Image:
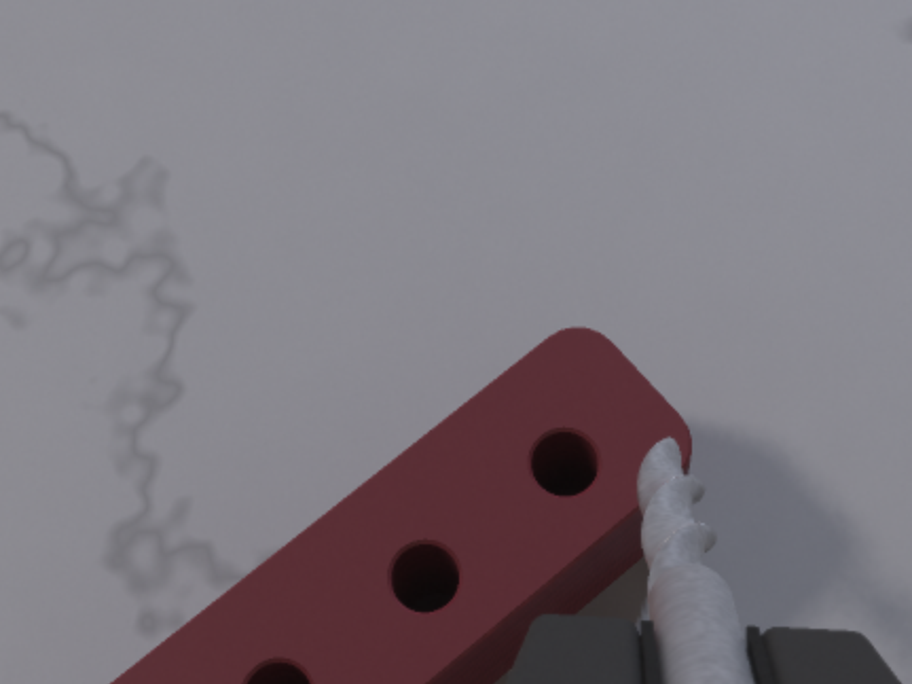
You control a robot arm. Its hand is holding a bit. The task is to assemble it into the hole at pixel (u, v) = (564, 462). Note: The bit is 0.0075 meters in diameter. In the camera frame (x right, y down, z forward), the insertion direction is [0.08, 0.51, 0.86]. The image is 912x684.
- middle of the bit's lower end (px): (667, 469)
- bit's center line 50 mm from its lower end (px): (690, 605)
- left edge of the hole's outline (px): (531, 460)
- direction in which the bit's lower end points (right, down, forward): [0.10, -0.02, 1.00]
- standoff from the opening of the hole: 3.5 mm
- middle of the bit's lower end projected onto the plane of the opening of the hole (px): (665, 478)
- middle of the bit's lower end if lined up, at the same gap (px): (564, 453)
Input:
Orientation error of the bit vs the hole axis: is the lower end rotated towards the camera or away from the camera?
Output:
away
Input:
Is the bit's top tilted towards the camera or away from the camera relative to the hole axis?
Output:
towards
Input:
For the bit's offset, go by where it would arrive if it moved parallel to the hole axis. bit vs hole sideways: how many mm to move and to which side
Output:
12.0 mm, left
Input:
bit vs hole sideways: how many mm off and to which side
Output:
12.0 mm, right
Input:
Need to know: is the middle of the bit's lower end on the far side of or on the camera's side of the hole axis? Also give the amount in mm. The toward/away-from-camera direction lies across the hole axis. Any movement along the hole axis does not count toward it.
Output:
camera's side, 1.1 mm
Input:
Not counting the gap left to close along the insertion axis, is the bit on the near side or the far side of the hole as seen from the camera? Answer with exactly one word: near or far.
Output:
near
